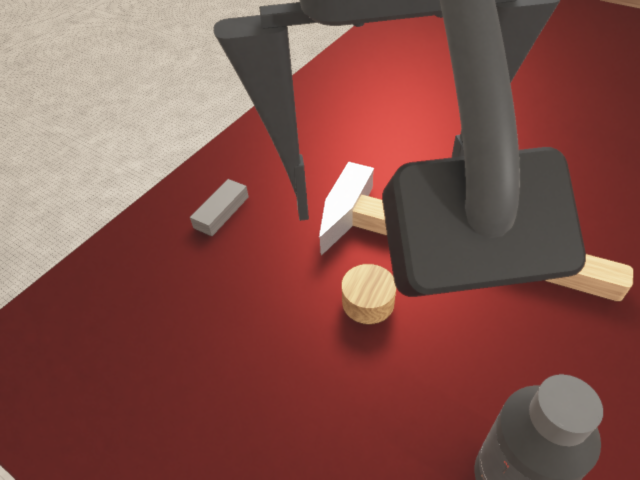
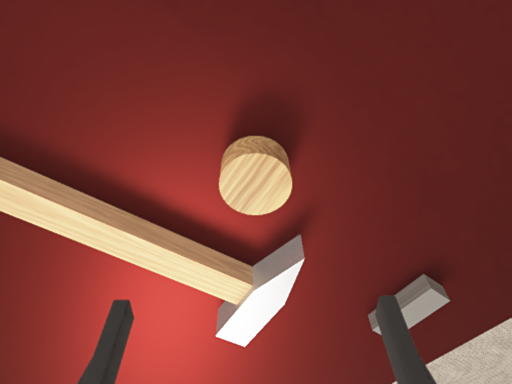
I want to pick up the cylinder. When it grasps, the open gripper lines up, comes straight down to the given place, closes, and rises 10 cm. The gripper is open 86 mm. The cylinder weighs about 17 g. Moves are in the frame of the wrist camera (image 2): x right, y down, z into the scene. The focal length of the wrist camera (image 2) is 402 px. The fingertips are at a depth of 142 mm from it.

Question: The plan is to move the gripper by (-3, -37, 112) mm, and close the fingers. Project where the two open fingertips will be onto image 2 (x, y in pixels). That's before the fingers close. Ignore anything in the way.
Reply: (182, 197) and (318, 196)

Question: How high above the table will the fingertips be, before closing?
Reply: 3 mm

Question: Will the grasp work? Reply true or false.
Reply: false

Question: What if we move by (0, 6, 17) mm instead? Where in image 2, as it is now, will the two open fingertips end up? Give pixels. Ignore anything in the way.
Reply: (146, 310) and (363, 307)
